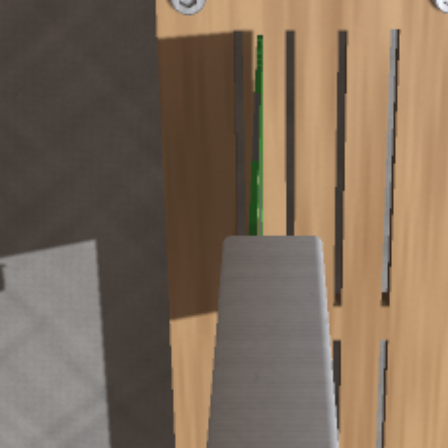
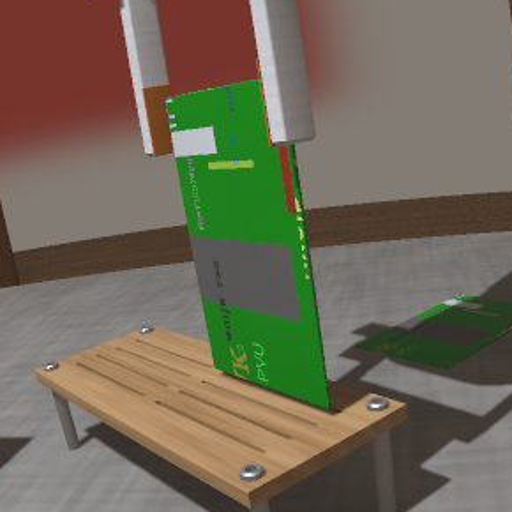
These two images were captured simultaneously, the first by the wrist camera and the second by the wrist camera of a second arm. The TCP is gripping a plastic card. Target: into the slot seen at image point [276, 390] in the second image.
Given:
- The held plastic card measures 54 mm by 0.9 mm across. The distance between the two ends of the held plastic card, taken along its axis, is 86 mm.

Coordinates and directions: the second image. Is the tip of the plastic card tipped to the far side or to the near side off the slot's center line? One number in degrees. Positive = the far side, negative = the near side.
0
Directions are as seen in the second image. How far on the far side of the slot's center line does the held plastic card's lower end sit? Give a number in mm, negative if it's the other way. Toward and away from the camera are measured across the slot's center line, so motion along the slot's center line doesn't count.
-2.5
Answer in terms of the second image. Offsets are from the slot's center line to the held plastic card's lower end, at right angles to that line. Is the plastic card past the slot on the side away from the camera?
No
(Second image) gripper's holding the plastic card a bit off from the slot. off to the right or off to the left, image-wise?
to the left
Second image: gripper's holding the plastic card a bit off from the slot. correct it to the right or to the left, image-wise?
to the right
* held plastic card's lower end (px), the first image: [260, 180]
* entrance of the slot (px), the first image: [240, 175]
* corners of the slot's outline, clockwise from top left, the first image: [233, 34], [242, 34], [246, 303], [238, 303]
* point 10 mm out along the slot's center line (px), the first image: [238, 204]
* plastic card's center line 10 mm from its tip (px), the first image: [259, 210]
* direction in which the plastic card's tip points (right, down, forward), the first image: [0.00, -0.33, 0.95]
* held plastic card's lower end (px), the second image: [267, 386]
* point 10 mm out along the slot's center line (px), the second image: [271, 359]
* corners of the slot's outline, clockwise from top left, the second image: [223, 372], [227, 371], [340, 410], [336, 413]
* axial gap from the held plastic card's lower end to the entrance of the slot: 2.7 mm
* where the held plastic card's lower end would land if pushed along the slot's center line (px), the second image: [268, 394]
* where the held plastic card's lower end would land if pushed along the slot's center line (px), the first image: [260, 173]
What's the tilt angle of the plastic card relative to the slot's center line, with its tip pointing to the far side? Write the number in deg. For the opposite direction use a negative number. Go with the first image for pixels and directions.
0
